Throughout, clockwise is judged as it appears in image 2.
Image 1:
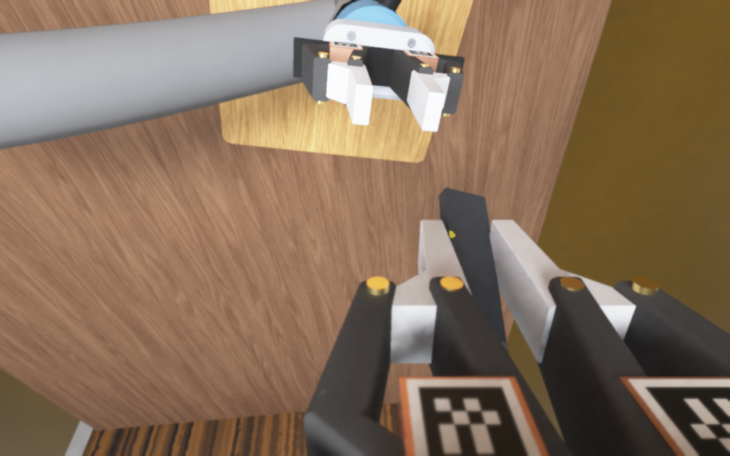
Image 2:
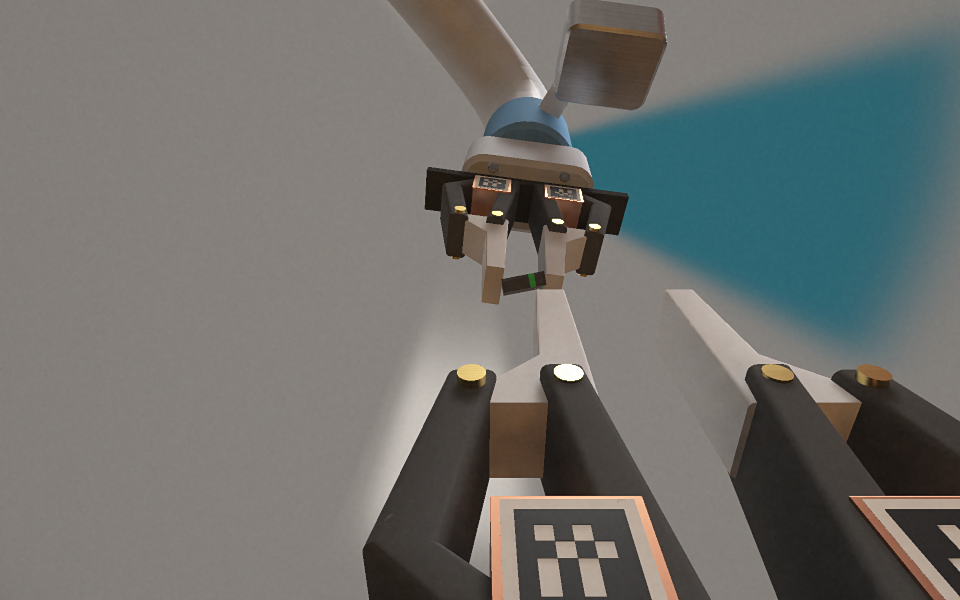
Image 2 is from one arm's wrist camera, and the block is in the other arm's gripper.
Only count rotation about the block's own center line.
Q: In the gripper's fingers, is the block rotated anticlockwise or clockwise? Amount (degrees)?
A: 19° anticlockwise
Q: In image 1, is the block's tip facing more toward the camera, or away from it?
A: away
